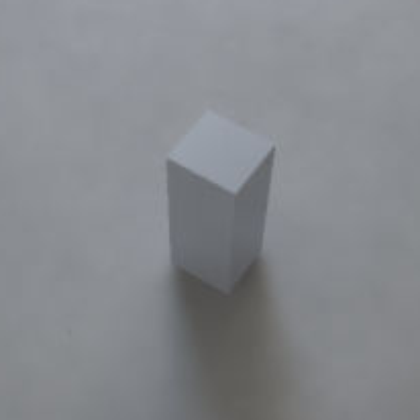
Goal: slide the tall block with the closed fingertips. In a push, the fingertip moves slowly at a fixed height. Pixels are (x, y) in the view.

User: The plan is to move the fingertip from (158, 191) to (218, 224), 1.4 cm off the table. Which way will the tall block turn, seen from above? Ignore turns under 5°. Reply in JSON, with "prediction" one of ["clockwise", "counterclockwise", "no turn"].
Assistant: {"prediction": "clockwise"}
